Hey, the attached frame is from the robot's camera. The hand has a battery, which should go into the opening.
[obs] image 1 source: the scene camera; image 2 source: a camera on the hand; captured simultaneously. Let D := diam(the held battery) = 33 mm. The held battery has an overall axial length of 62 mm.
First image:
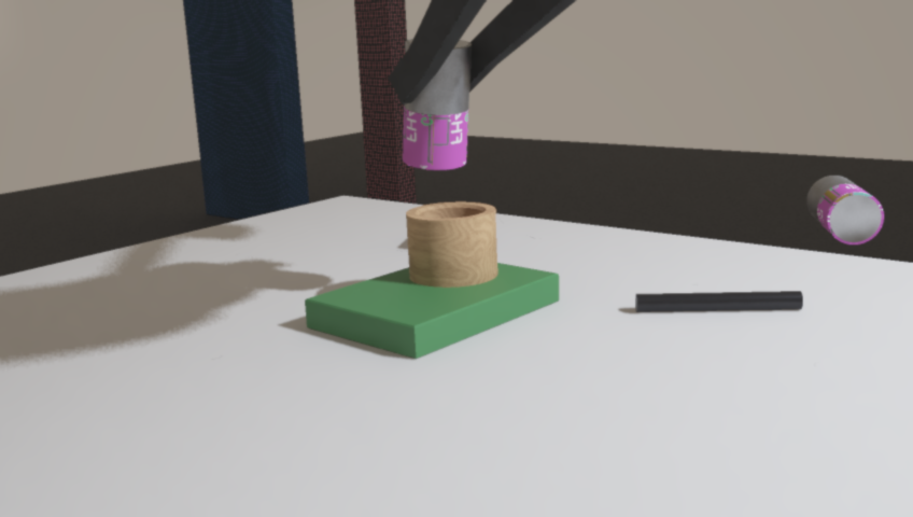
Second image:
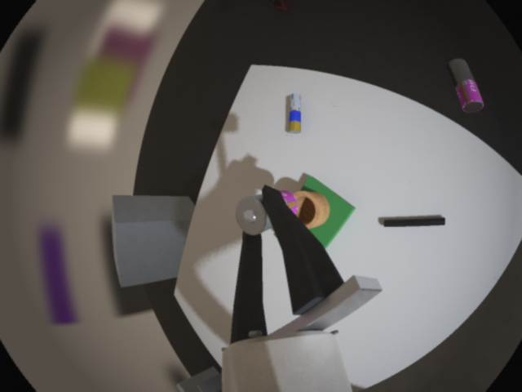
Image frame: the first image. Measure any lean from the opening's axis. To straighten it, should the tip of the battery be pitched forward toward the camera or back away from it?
The tip should be pitched forward toward the camera.
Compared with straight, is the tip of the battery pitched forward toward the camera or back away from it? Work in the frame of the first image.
The tip is pitched back away from the camera.
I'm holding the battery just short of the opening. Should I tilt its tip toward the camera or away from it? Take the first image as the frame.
Toward the camera.
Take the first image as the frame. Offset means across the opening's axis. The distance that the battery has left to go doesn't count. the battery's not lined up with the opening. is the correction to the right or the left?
to the right
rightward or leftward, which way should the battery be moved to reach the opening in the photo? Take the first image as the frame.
rightward
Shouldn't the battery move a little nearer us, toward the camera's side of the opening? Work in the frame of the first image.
Yes
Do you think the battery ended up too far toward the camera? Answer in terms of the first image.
No
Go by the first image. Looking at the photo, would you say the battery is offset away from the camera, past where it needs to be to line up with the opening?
Yes
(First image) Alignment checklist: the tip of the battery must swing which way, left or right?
right
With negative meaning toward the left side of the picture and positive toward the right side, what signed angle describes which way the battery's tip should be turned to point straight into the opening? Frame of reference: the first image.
+5°
